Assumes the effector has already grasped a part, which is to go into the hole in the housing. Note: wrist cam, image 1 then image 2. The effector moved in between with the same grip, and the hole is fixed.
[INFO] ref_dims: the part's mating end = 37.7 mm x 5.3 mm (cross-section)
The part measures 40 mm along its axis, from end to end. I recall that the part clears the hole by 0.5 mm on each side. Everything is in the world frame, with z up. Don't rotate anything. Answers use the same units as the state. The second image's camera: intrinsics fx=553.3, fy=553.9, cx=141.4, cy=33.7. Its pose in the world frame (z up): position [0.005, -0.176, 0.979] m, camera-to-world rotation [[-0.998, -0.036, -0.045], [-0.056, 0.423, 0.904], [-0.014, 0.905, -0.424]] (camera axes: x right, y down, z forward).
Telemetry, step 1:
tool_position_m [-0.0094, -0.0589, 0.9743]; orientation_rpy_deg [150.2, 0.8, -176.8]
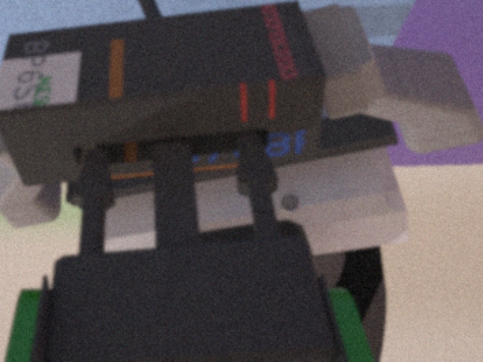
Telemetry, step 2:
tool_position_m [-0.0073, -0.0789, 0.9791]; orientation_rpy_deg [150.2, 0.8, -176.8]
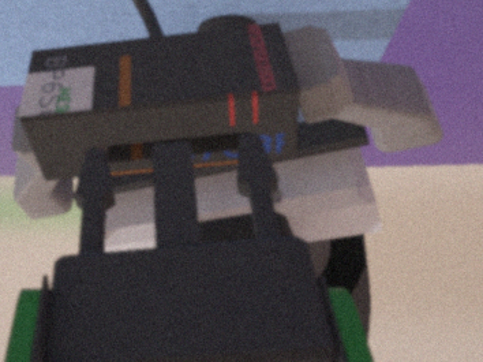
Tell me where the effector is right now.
[-0.0073, -0.0789, 0.9791]
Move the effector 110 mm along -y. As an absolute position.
[-0.0073, -0.1889, 0.9791]
